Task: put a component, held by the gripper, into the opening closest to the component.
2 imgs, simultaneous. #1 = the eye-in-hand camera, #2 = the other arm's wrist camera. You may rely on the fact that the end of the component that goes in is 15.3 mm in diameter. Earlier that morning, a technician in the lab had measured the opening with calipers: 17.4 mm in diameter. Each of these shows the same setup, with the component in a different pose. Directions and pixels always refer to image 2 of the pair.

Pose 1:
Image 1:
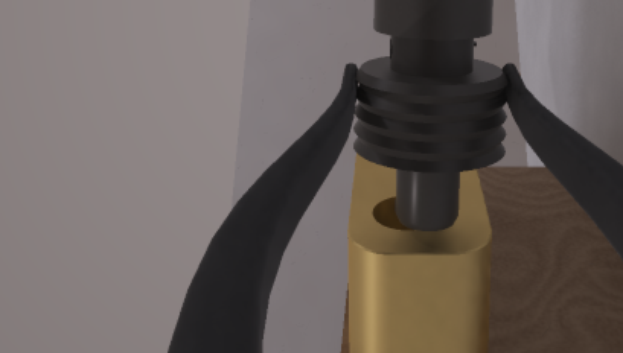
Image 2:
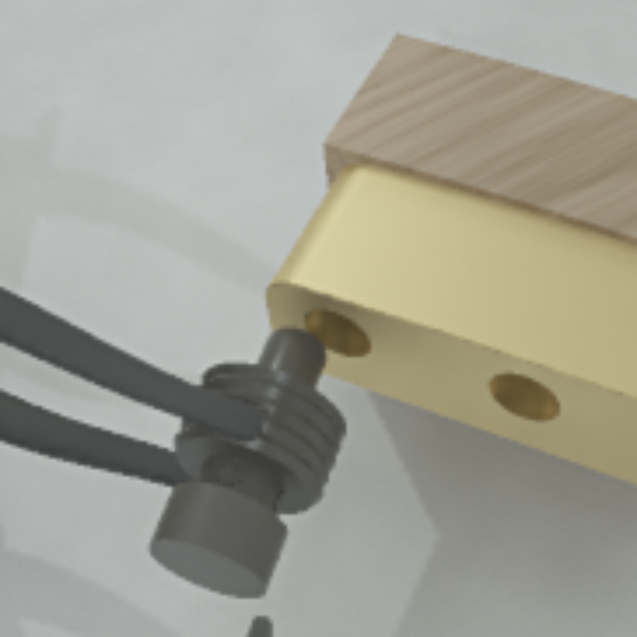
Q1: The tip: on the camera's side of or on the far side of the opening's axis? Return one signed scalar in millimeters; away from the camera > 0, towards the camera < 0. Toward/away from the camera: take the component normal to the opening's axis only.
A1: 8
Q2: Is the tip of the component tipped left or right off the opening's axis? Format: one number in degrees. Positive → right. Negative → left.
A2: -6

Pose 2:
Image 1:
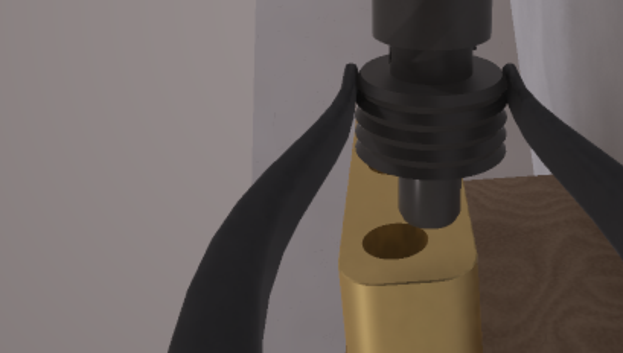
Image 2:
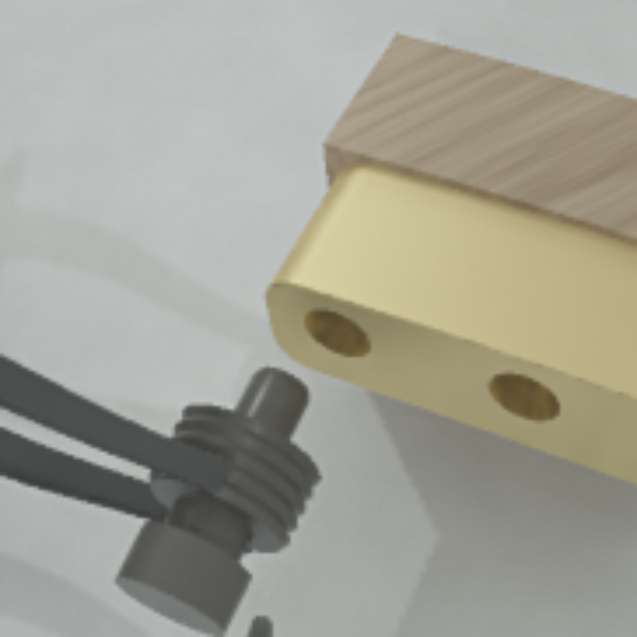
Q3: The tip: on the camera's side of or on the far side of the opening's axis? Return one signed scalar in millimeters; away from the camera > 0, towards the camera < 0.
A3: 12
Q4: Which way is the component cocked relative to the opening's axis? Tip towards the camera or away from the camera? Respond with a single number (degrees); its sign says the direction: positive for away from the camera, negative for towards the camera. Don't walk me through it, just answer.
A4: -4
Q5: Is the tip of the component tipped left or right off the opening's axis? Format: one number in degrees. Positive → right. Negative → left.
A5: -2

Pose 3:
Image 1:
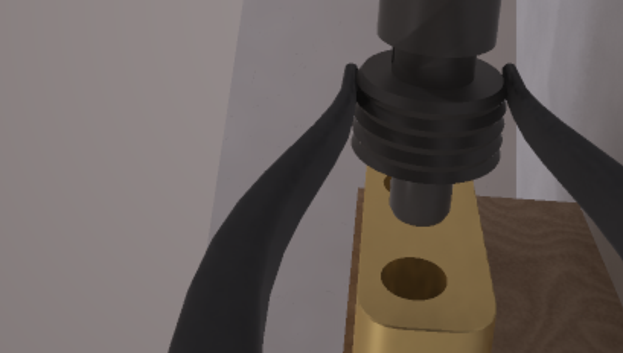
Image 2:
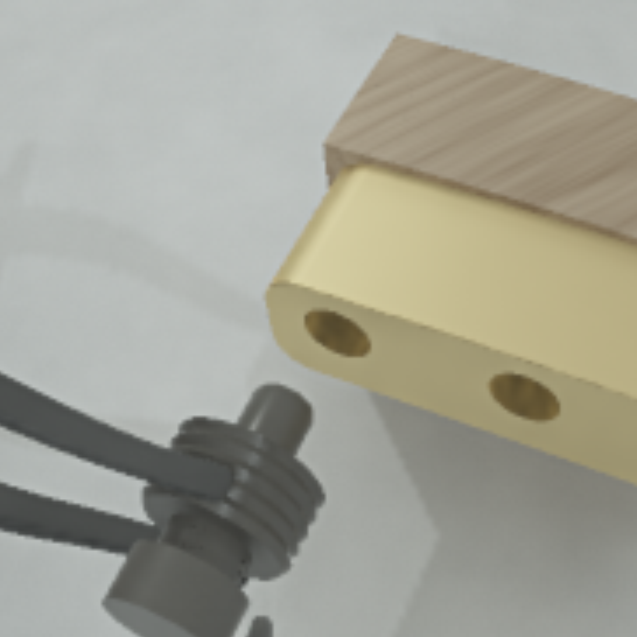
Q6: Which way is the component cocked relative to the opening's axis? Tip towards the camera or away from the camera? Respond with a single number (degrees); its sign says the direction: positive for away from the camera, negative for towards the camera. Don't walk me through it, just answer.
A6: 0
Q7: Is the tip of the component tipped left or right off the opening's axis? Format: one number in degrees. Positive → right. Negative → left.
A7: 0

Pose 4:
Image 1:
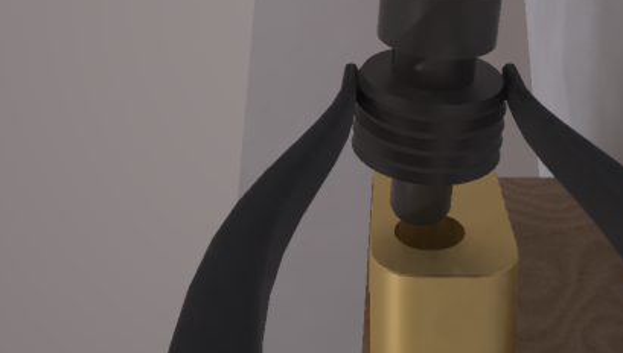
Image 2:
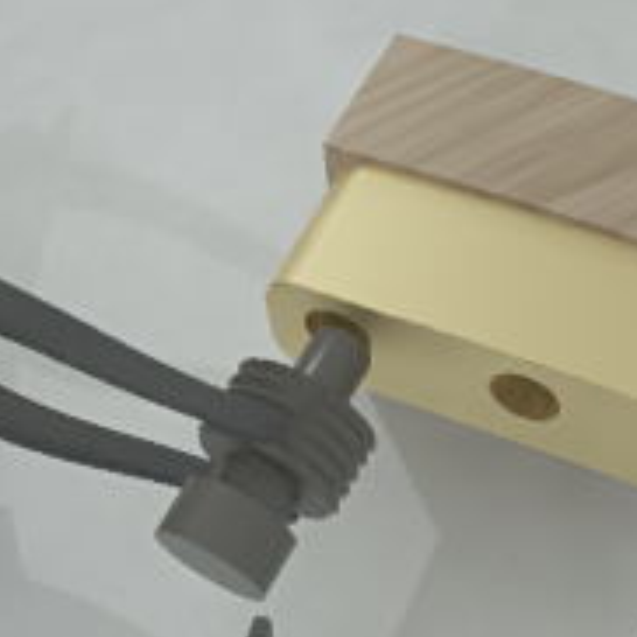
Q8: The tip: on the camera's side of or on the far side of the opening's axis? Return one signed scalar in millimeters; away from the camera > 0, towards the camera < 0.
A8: -4
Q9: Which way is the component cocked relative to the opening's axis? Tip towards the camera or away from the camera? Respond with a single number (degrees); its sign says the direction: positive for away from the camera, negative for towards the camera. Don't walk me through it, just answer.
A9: -6
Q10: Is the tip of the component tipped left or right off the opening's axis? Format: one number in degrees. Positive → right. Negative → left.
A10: 3

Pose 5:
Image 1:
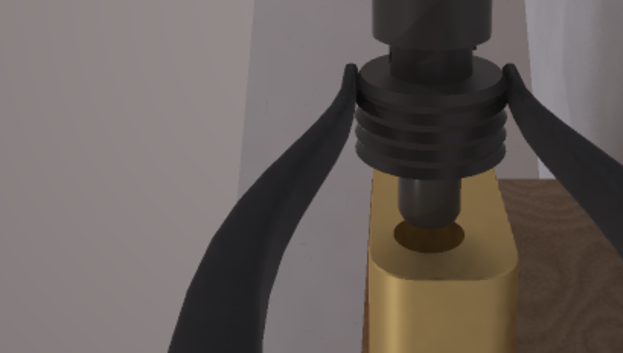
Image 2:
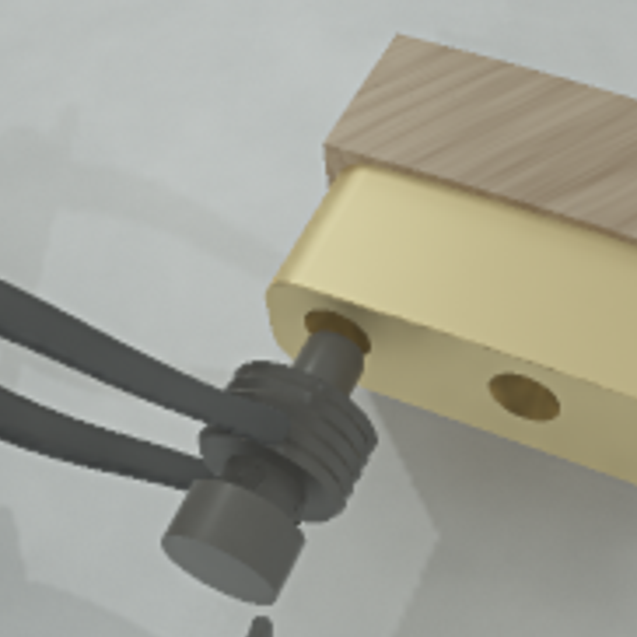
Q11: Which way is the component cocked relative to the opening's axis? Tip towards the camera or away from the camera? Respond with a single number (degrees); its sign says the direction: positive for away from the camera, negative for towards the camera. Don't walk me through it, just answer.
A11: 0
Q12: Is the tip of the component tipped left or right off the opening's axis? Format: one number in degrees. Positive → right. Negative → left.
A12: 0

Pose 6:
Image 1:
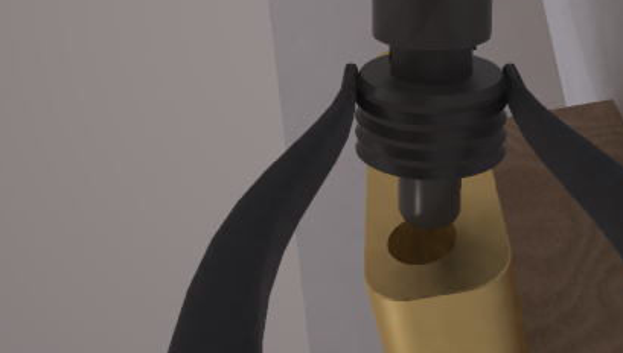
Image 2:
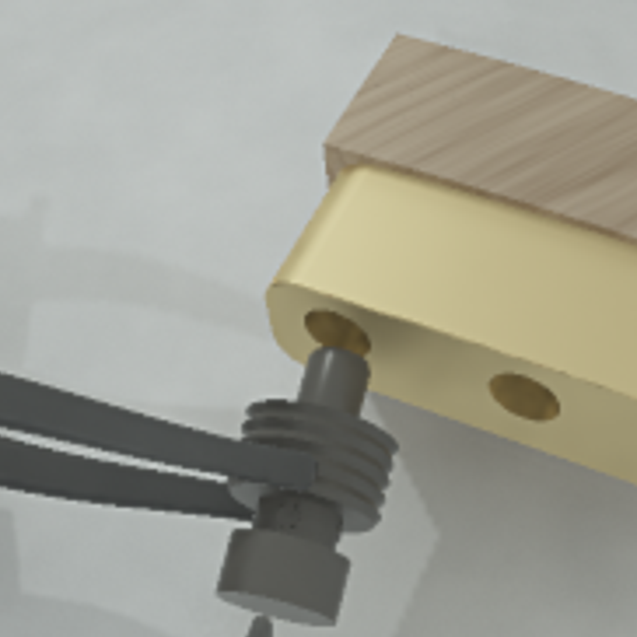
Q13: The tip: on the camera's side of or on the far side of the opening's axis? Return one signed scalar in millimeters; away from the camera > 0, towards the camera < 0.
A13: 2
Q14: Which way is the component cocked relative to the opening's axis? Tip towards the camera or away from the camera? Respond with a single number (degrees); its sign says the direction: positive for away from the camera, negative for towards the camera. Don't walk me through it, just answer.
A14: -7
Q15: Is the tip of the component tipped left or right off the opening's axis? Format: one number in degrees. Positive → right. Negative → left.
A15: -13
